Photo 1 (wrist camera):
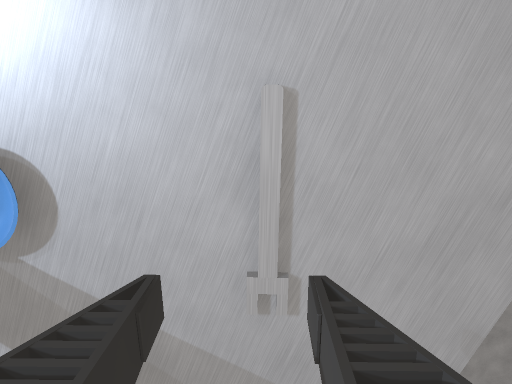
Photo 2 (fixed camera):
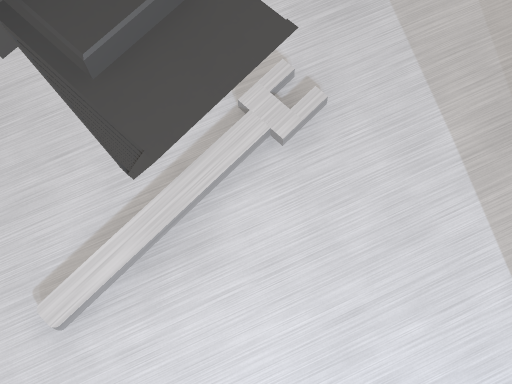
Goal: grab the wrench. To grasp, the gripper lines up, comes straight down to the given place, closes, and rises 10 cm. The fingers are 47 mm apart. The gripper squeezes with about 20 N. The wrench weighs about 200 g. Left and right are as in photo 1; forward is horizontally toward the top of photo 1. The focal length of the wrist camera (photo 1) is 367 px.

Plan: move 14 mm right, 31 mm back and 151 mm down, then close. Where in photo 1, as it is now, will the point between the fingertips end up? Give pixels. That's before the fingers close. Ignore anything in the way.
(270, 217)

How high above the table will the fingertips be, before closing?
6 mm

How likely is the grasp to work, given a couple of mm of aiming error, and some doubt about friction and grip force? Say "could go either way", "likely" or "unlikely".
likely
